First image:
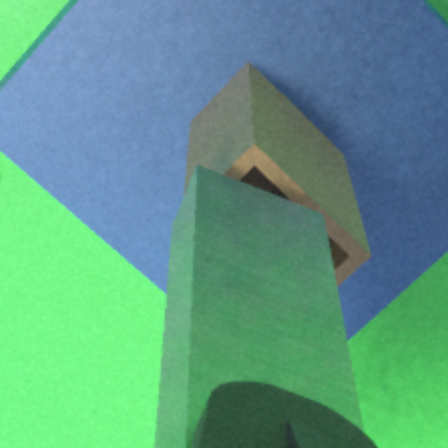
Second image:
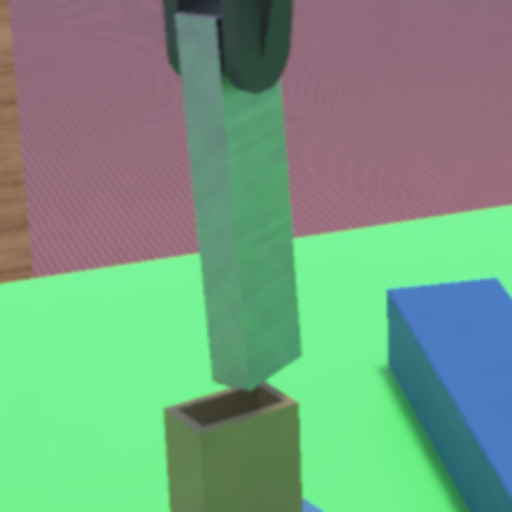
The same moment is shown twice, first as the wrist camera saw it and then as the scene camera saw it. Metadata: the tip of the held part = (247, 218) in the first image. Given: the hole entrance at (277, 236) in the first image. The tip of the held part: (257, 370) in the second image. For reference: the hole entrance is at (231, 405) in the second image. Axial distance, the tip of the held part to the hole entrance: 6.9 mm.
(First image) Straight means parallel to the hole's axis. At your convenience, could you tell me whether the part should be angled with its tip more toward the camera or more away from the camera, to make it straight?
Away

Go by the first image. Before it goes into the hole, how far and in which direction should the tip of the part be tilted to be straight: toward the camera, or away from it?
2.5° away from the camera

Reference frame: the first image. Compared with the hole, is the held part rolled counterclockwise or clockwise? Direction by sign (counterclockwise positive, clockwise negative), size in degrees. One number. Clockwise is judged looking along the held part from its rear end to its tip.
21.4

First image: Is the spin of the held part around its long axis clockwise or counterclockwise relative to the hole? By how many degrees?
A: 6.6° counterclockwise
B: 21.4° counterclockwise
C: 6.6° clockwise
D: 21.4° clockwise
B

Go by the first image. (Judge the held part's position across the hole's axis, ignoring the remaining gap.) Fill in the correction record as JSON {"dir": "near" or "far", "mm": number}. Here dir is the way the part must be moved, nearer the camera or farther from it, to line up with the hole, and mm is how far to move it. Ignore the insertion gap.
{"dir": "far", "mm": 5.8}

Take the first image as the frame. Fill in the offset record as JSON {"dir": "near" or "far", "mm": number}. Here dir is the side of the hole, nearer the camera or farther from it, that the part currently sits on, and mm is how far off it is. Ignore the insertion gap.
{"dir": "near", "mm": 5.8}

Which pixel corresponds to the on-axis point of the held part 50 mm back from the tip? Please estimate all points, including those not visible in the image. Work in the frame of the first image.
(255, 375)

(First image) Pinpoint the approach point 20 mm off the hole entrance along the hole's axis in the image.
(282, 283)

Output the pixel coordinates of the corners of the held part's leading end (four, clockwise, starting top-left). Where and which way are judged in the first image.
(199, 167), (319, 214), (293, 267), (176, 222)

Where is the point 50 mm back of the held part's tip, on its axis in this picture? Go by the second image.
(239, 167)

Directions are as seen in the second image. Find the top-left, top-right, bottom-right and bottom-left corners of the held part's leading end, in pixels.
(215, 383), (266, 350), (299, 358), (249, 391)

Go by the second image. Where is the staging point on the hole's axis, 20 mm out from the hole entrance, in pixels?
(227, 326)

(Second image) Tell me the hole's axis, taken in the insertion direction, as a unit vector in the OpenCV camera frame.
[0.05, 0.90, 0.44]

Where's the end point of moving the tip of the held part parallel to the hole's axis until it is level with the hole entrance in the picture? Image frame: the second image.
(259, 397)

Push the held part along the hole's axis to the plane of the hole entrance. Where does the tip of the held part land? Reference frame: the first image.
(246, 204)
